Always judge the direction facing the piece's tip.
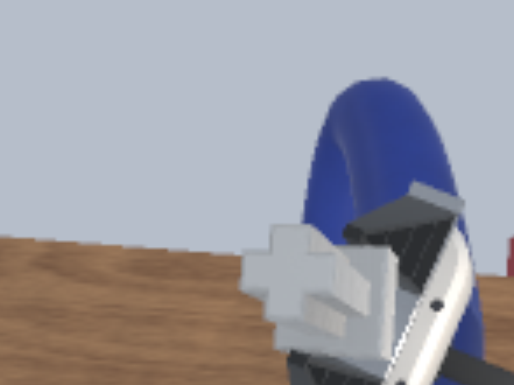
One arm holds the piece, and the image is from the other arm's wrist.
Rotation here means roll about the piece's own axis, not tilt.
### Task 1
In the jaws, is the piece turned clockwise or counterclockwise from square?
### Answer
Counterclockwise
